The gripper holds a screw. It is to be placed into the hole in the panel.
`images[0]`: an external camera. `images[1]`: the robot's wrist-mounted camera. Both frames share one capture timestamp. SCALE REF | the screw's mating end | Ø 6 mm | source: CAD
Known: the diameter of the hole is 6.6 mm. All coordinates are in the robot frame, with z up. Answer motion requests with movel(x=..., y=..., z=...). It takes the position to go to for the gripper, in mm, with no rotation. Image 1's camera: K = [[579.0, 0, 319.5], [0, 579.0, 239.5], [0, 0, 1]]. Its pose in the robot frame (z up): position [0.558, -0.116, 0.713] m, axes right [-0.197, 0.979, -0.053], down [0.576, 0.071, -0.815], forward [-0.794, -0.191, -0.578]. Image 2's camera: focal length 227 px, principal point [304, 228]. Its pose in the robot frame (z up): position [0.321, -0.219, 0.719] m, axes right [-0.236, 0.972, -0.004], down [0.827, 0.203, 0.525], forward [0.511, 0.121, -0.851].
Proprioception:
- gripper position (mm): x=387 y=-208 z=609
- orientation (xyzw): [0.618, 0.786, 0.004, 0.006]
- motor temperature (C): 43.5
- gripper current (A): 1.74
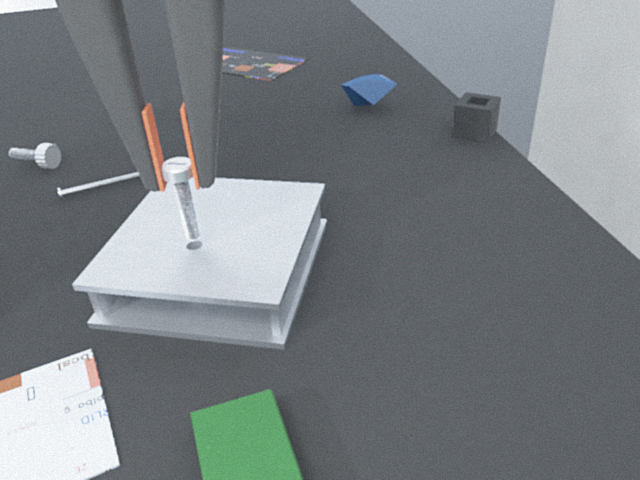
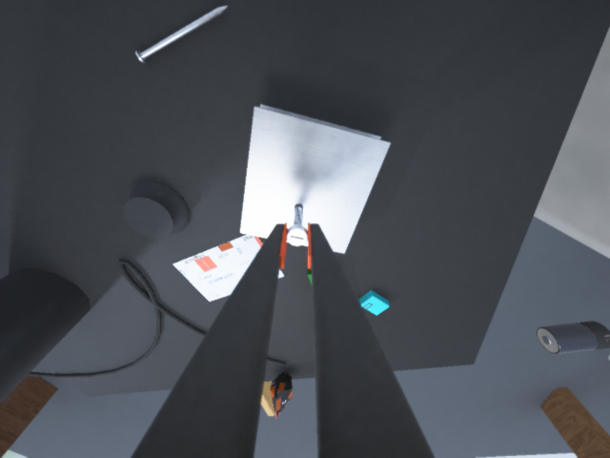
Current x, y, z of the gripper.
x=387 y=-208 z=609
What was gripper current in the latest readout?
1.74 A
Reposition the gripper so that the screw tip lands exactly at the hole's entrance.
movel(x=387, y=-208, z=605)
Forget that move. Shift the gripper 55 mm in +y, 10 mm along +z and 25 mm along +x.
movel(x=412, y=-153, z=619)
